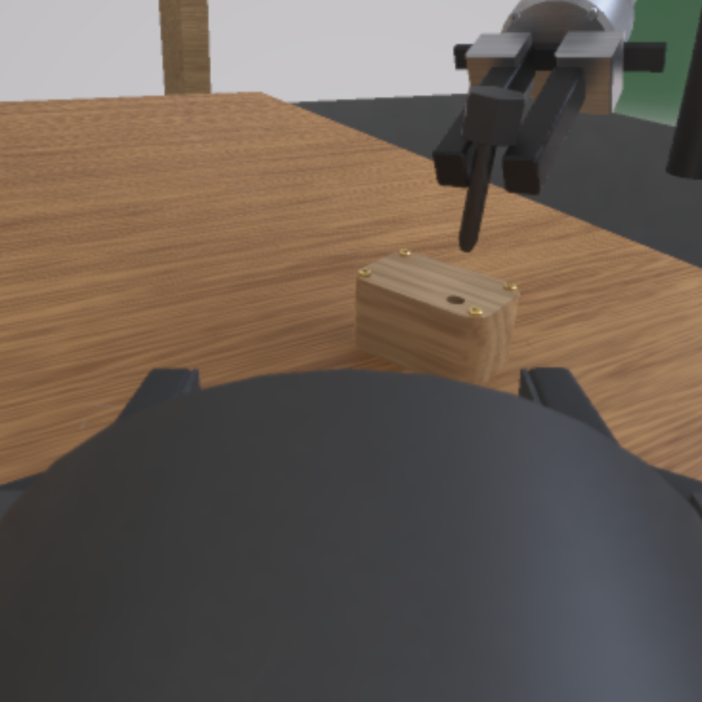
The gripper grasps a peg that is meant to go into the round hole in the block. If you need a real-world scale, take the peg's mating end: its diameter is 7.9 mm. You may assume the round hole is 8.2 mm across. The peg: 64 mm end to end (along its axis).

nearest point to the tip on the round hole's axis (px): [461, 248]
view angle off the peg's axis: 67°
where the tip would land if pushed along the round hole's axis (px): [459, 302]
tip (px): [465, 250]
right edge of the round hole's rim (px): [465, 301]
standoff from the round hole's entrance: 23.8 mm
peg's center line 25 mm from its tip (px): [477, 192]
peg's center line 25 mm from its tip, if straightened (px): [473, 190]
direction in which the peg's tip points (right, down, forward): [-0.10, 0.89, 0.45]
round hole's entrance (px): [455, 300]
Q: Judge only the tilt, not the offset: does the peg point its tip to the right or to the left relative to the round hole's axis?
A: left
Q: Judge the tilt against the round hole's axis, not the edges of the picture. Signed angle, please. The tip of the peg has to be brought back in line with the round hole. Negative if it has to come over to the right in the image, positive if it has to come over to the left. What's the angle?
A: -3°
